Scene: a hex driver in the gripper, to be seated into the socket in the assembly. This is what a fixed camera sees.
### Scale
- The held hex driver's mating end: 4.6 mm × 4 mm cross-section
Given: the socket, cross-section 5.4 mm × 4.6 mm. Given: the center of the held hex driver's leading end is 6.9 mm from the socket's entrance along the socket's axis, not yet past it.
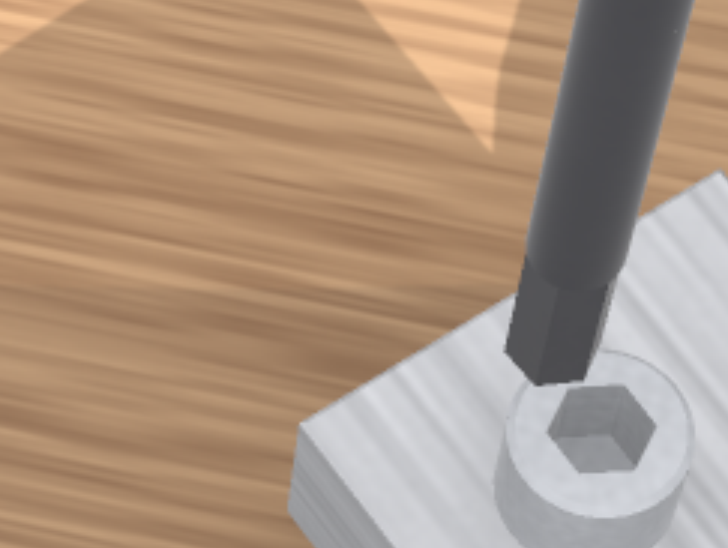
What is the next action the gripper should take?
Roll the hex driver 3.3 deg clockwise, as seen from its tail end. Move the hex driver 3.2 mm right. Then guide it straight in.

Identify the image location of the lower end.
[551, 348]

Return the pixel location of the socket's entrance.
[601, 429]

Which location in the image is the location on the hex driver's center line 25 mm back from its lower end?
[618, 75]

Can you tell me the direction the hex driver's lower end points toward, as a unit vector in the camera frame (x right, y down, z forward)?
[0.03, 0.37, 0.93]

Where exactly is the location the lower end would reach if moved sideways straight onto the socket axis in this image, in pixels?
[619, 363]

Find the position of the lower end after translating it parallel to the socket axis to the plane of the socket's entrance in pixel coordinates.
[535, 414]

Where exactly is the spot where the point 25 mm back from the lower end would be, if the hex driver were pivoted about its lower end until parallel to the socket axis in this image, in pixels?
[618, 75]
